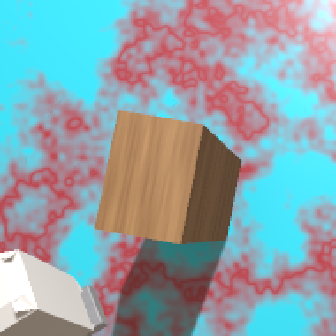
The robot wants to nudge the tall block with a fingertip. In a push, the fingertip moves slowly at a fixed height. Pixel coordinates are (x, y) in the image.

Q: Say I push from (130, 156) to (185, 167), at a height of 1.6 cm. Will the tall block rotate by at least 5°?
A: Yes
